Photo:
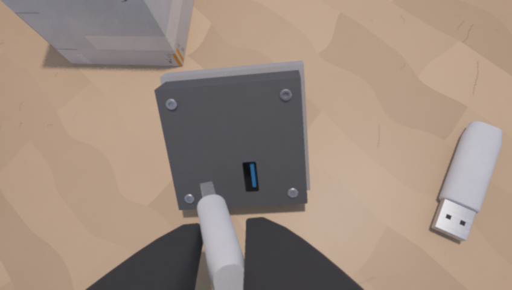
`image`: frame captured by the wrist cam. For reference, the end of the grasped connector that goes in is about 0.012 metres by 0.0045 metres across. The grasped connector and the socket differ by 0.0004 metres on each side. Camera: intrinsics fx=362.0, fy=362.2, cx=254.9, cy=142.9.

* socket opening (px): [250, 177]
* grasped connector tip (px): [208, 196]
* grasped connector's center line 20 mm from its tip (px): [215, 225]
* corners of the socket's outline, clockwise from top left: [242, 162], [255, 161], [259, 191], [245, 192]
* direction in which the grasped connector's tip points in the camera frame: [-0.24, -0.33, 0.91]
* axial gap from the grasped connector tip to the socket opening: 8.1 mm
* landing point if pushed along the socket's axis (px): [212, 186]
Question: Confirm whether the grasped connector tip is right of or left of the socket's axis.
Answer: left
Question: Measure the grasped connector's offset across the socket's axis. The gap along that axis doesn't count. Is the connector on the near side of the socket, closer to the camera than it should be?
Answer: No
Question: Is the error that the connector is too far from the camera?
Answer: Yes
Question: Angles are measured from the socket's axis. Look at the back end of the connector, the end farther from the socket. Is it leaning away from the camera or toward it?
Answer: Toward it
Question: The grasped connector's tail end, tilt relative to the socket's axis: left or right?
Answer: right
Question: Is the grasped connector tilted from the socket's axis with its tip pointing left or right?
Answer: left
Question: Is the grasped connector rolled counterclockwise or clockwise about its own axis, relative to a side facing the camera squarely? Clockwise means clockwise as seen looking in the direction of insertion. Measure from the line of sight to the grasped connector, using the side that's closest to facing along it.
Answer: clockwise
